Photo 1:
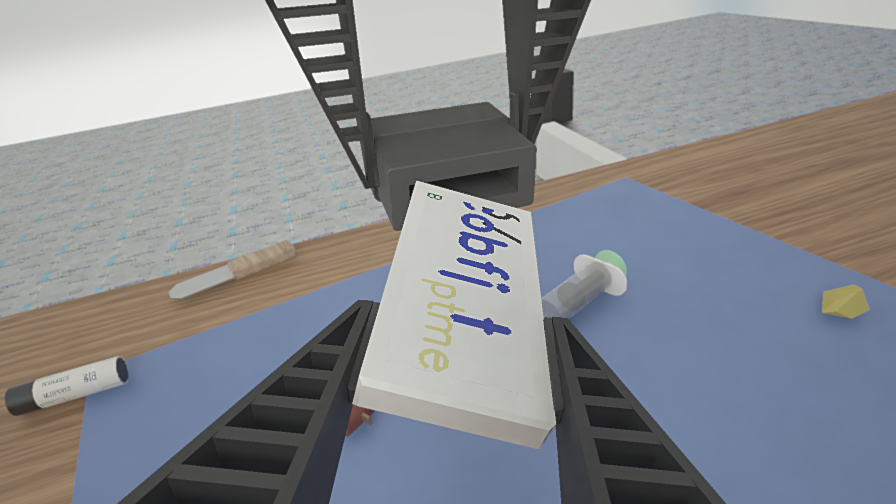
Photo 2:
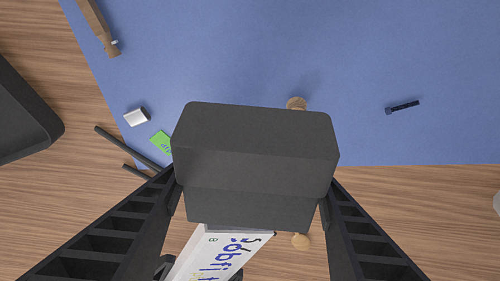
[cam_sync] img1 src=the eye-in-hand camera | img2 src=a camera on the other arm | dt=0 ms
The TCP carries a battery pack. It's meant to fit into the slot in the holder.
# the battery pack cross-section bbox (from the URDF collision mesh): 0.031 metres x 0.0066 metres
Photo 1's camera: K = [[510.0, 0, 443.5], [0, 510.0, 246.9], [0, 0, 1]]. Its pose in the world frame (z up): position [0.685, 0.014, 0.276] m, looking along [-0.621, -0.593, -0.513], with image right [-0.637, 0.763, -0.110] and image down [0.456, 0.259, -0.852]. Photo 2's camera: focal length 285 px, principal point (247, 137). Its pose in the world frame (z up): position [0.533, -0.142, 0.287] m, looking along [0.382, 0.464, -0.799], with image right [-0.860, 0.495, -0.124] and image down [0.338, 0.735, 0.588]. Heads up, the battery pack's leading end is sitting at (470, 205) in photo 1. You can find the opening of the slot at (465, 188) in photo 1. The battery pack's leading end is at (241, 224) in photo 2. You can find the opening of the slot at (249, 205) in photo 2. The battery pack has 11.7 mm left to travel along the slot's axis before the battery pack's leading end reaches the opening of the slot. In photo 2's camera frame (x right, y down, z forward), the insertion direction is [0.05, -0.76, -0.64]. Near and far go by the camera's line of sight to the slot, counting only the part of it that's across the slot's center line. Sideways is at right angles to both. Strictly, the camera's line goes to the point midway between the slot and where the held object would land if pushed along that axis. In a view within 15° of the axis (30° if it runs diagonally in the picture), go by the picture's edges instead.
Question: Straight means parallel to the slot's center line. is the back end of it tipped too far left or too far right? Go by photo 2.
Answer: left
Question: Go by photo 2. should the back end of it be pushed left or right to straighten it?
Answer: right
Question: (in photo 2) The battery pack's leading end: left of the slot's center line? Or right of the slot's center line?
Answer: left
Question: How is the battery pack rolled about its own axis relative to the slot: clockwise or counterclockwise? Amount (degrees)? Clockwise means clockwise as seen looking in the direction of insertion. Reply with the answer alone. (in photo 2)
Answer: clockwise, 17 degrees
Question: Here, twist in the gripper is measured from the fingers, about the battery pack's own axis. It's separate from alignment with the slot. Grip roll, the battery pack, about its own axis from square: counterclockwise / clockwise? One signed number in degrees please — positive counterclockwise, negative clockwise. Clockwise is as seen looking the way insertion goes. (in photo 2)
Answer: -12
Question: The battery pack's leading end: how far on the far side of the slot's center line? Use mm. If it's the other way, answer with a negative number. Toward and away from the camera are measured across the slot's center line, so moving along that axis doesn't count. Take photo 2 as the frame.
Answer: -1.0
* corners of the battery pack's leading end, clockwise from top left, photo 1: (419, 183), (526, 212), (520, 227), (415, 198)
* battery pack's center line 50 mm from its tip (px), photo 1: (459, 336)
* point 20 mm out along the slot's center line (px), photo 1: (491, 222)
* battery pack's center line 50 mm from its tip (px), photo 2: (201, 273)
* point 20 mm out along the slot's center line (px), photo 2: (246, 234)
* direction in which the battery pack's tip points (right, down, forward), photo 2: [0.42, -0.68, -0.60]
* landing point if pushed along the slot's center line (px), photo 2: (242, 207)
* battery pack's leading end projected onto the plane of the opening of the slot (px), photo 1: (456, 187)
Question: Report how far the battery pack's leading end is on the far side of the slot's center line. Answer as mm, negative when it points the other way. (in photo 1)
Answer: -2.3
